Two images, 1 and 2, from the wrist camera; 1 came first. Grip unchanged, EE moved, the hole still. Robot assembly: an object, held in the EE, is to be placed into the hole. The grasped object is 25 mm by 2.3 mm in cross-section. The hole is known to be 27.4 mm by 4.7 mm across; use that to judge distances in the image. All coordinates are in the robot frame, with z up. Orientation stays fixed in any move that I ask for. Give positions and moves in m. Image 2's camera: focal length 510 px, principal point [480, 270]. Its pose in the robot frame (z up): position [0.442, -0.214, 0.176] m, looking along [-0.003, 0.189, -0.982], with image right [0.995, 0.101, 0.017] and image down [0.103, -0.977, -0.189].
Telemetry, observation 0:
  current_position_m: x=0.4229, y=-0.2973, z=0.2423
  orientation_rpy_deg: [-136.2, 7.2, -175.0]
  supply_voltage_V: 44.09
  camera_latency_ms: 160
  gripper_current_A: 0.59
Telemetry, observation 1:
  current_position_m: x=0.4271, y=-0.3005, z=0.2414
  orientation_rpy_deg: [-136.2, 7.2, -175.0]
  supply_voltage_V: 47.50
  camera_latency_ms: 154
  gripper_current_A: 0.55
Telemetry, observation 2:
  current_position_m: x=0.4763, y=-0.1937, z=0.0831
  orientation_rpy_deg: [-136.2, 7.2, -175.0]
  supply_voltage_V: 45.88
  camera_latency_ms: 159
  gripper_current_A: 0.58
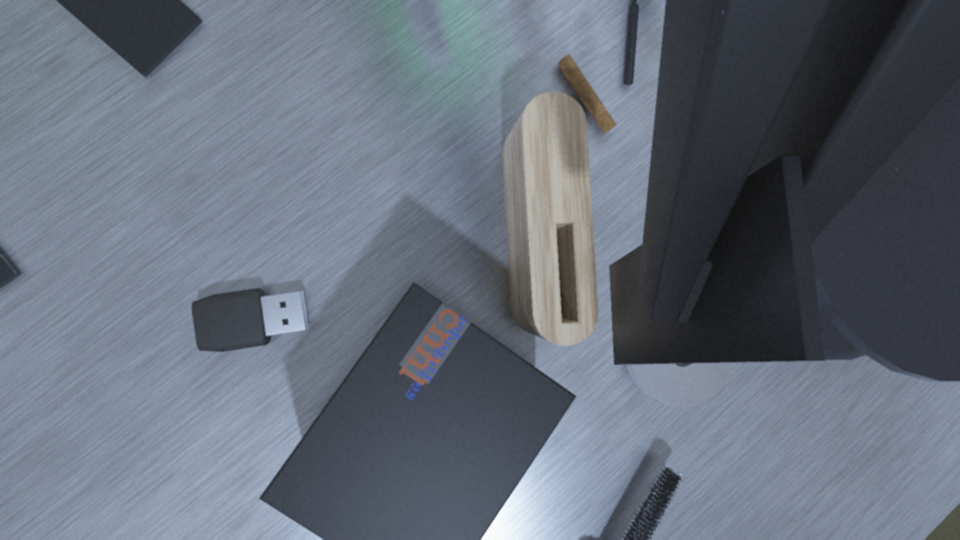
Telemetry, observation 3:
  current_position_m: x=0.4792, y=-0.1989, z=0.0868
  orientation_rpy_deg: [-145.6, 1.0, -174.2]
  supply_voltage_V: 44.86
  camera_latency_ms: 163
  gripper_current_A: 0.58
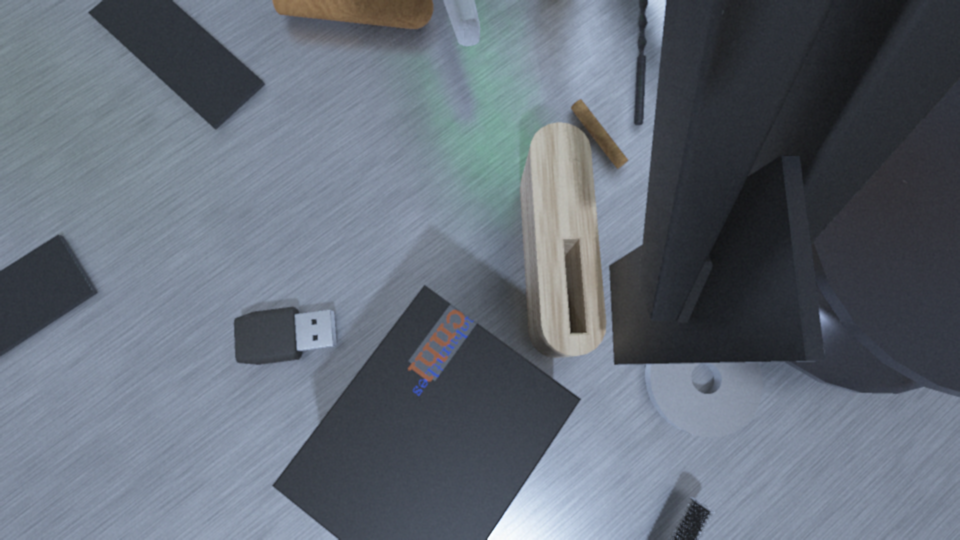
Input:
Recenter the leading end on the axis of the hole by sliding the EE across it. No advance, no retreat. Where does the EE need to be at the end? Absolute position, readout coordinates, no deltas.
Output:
x=0.4714, y=-0.1897, z=0.0868
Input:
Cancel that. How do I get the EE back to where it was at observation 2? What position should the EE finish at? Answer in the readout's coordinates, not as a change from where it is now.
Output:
x=0.4763, y=-0.1937, z=0.0831
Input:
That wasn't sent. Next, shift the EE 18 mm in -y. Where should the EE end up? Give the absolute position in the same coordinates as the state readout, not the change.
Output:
x=0.4792, y=-0.2169, z=0.0868
